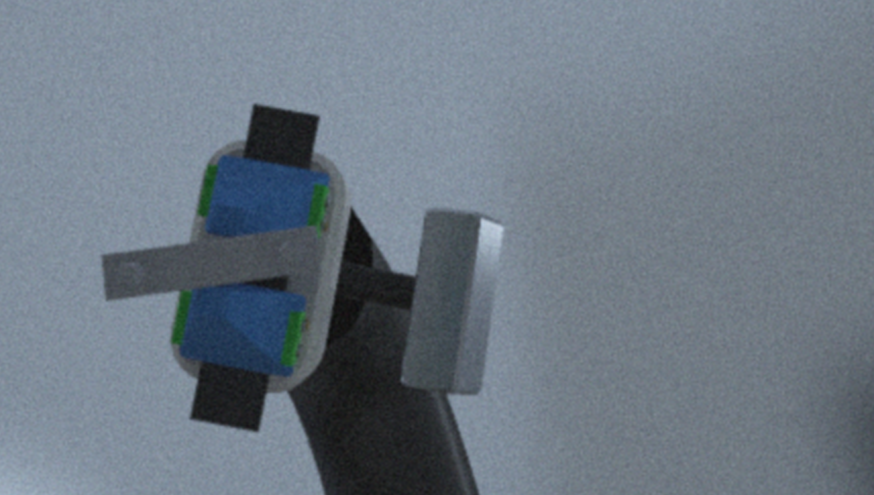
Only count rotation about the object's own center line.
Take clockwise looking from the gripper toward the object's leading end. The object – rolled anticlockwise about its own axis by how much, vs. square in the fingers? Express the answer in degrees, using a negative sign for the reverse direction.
-18

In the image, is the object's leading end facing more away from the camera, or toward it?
Toward

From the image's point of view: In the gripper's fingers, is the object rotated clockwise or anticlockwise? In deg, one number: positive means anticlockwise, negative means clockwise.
18

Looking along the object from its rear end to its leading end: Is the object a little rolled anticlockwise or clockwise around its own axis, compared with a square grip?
Clockwise

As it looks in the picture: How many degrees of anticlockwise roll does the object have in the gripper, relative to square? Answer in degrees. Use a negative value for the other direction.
18
